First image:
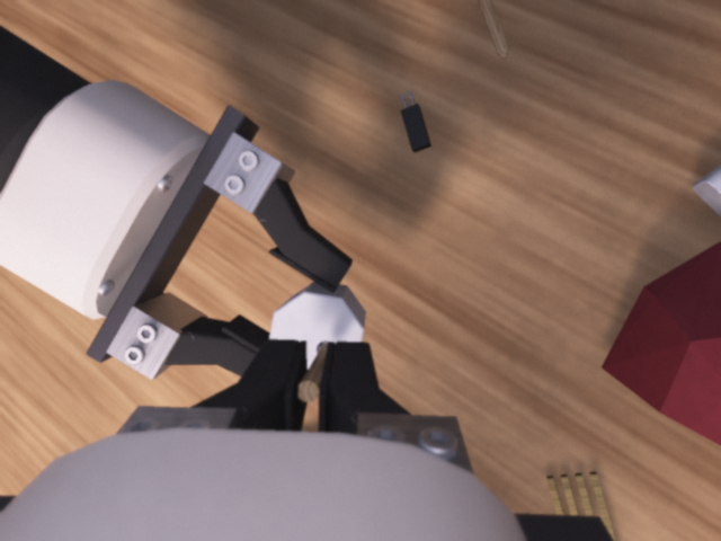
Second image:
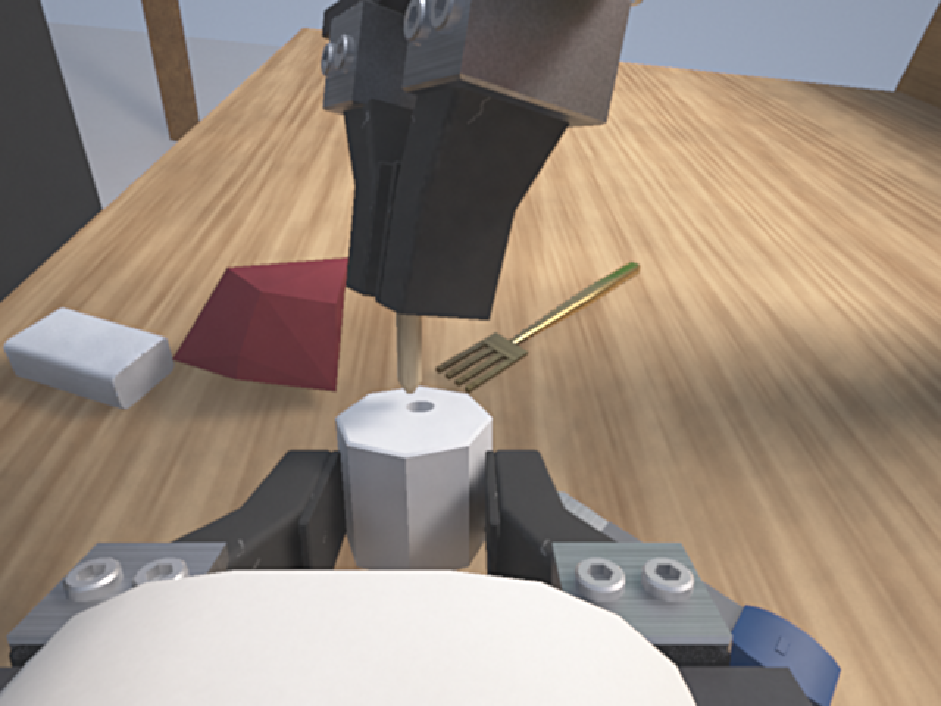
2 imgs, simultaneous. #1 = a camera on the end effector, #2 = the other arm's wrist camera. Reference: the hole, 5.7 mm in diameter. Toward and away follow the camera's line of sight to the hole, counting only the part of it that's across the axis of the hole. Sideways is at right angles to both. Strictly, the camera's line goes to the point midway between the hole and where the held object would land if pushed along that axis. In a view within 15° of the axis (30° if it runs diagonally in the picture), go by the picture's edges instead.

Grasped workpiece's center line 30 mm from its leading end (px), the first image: [310, 385]
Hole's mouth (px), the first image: [325, 349]
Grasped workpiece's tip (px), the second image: [410, 392]
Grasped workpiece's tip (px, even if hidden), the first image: [329, 348]
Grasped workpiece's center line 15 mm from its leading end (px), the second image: [408, 319]
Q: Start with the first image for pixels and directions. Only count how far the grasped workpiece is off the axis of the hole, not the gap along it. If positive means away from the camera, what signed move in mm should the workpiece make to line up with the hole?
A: +1.8 mm
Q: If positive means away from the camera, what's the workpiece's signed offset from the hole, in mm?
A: -1.8 mm
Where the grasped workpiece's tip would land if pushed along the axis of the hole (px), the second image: [410, 405]
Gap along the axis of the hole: 0.0027 m
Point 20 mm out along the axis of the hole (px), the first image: [316, 372]
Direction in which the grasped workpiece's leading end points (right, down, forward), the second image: [-0.02, 0.93, 0.37]
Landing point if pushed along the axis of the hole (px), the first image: [330, 345]
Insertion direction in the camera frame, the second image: [0.00, 0.94, 0.34]
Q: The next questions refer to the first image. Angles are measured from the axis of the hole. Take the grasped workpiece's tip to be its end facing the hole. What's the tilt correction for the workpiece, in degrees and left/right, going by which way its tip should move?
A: 2.0° left
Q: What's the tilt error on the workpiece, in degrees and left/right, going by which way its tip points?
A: 2.0° right
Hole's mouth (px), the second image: [420, 406]
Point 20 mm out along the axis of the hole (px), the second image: [417, 307]
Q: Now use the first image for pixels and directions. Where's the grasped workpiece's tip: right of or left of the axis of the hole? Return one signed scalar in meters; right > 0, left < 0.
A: 0.0009
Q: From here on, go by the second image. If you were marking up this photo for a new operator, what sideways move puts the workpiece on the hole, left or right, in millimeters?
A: Right, 1.9 mm
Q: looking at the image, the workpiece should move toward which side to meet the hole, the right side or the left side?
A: the right side
